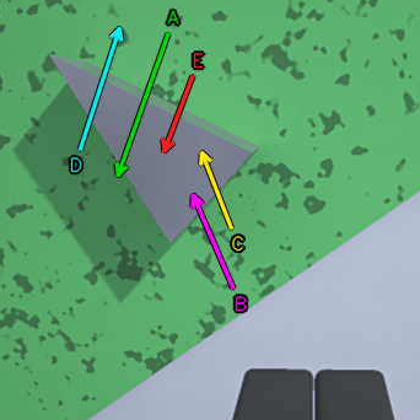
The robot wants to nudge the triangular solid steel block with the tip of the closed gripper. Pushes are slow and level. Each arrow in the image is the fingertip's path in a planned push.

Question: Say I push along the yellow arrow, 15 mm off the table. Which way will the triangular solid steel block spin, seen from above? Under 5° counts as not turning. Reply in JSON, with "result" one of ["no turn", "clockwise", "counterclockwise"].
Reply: {"result": "counterclockwise"}

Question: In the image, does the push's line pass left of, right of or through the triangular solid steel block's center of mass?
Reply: Right of it

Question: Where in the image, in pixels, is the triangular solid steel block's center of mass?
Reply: [170, 150]

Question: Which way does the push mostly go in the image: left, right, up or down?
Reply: up

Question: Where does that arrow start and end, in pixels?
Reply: From [231, 227] to [202, 153]
